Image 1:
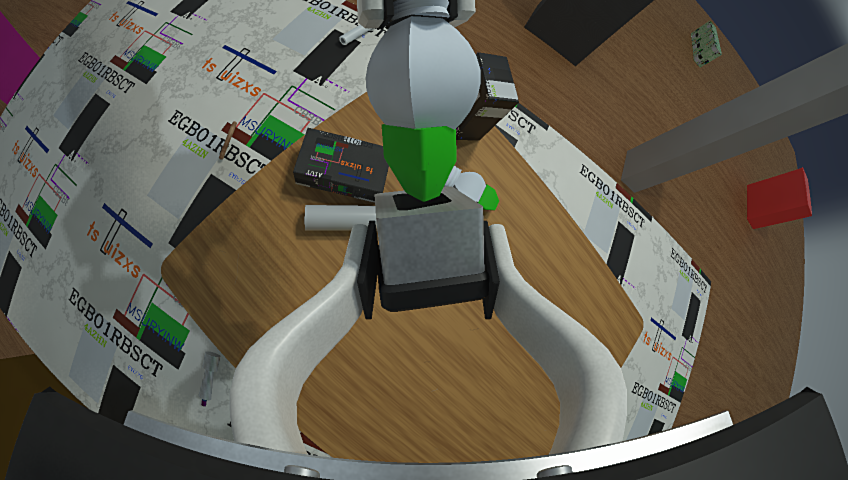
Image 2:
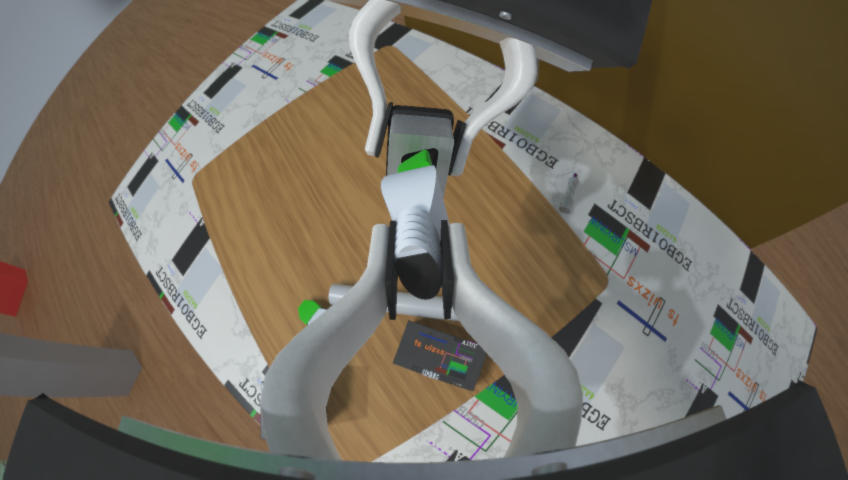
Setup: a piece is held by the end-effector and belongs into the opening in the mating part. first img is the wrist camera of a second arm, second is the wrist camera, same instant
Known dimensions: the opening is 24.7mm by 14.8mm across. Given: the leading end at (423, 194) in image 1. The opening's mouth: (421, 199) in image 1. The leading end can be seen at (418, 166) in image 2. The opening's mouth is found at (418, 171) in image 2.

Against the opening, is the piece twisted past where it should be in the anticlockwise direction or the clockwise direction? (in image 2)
anticlockwise
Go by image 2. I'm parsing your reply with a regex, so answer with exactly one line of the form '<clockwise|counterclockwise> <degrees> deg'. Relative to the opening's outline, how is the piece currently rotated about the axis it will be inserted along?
counterclockwise 19 deg
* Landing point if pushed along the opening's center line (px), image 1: (424, 201)
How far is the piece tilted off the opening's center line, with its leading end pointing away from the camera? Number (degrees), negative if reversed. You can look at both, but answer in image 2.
7
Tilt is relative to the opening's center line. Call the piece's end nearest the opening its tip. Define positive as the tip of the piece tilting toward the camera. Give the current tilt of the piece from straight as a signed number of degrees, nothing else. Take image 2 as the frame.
-7
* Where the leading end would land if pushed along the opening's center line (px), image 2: (418, 163)
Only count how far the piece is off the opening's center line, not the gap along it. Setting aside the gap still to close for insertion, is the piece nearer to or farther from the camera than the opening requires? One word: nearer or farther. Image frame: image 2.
nearer
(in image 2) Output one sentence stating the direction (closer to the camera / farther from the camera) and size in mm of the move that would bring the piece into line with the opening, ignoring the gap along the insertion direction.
Move it 3.9 mm farther from the camera.
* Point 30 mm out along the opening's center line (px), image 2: (418, 221)
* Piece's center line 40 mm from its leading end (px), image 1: (416, 41)
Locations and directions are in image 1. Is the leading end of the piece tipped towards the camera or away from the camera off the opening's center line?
Away
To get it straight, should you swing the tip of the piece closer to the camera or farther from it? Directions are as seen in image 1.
closer
